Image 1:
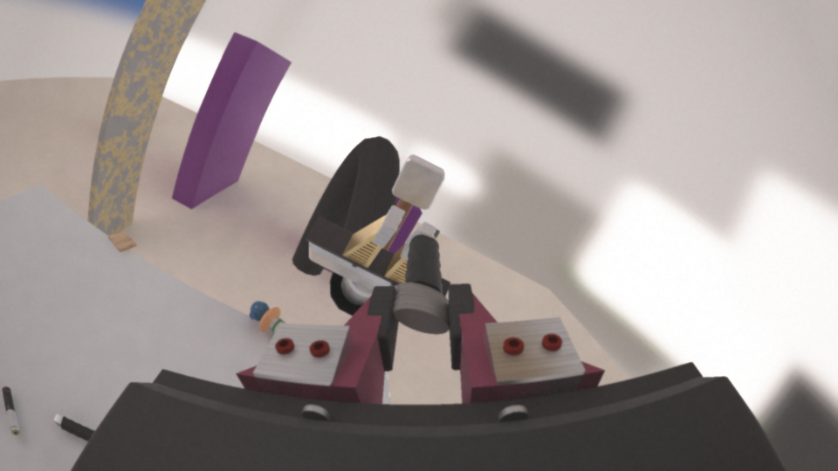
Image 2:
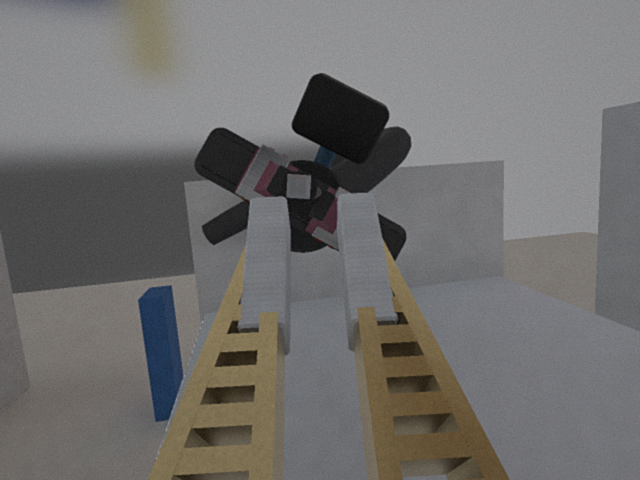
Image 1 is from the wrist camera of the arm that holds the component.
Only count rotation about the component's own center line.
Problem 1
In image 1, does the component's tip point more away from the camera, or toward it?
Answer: Away

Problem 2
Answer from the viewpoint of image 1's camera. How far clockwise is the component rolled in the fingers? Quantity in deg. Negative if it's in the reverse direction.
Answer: 25
